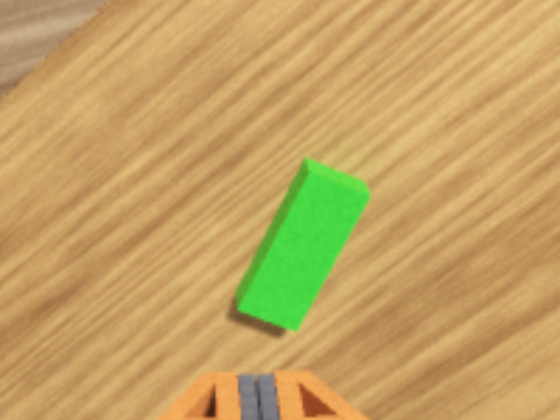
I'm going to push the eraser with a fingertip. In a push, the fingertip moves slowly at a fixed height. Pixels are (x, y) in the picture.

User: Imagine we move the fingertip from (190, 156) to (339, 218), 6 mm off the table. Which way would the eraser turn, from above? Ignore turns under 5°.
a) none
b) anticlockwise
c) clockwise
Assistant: c
